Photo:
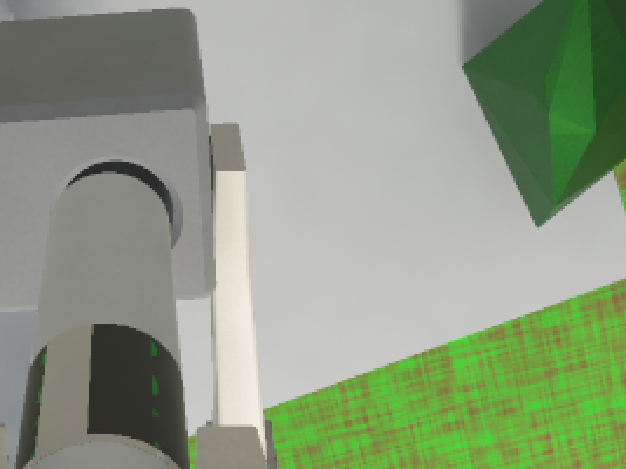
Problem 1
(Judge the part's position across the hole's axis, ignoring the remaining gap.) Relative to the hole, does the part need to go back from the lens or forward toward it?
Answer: Back from the lens, 11 mm.

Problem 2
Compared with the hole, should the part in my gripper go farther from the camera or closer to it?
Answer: It should go farther from the camera.

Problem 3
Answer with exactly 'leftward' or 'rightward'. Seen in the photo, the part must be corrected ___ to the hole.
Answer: rightward
